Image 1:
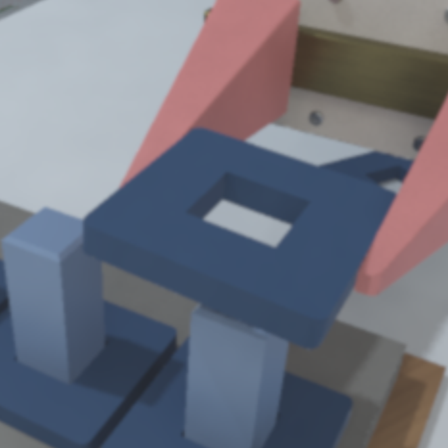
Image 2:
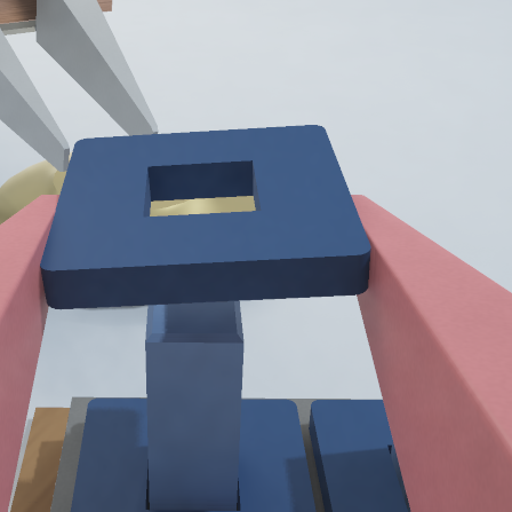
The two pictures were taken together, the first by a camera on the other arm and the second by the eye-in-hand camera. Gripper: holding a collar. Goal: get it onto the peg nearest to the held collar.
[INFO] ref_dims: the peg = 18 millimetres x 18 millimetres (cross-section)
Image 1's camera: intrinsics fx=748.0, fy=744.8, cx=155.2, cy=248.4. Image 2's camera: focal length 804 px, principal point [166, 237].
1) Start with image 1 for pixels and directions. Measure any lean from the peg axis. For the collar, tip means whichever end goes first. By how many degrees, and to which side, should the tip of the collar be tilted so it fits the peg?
4° to the right

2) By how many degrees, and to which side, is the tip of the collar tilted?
4° to the left

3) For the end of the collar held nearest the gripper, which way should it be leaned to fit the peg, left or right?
left

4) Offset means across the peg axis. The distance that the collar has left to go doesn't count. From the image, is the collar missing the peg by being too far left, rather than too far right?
Yes
